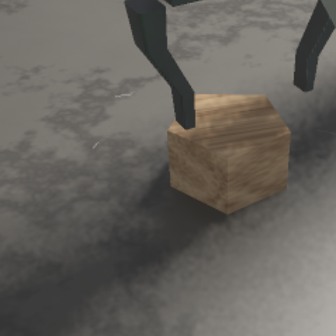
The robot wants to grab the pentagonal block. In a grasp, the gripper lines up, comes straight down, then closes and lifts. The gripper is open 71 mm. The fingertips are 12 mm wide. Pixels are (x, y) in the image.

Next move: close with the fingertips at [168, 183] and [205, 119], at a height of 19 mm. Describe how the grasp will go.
It's held firmly, and lifts cleanly.
